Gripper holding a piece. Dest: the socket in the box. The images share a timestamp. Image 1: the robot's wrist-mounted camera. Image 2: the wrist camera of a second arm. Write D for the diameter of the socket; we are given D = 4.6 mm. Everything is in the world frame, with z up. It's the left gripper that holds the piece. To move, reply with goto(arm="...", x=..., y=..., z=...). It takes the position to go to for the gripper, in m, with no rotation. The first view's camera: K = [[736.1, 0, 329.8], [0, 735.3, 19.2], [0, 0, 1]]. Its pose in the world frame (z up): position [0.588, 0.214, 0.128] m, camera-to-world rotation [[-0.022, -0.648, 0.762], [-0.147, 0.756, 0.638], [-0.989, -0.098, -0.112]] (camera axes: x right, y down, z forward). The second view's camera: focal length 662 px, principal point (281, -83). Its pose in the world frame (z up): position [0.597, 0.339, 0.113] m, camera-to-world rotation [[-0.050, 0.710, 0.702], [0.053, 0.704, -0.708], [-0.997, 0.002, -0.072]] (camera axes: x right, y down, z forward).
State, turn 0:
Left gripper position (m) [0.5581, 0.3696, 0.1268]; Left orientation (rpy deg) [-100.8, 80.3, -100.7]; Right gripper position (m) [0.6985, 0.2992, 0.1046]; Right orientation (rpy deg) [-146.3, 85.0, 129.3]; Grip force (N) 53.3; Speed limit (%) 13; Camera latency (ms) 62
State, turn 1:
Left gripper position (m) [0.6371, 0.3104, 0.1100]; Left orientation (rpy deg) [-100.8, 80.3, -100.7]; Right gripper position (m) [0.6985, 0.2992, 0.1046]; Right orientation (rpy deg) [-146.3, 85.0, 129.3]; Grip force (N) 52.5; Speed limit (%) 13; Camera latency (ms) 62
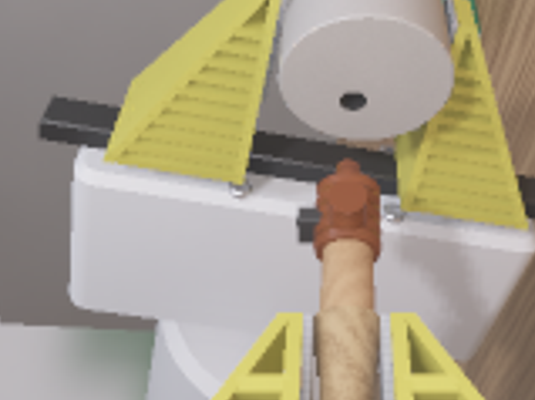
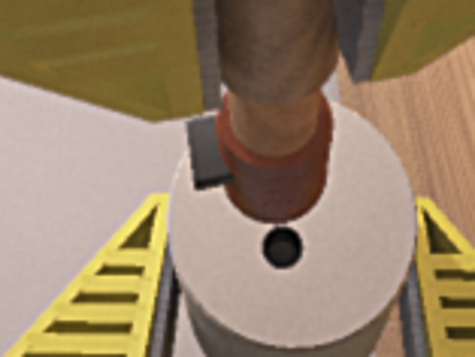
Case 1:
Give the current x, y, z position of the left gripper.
[0.6371, 0.3104, 0.1100]
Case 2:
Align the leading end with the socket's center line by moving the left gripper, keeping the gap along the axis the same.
goto(arm="left", x=0.6371, y=0.3107, z=0.1089)
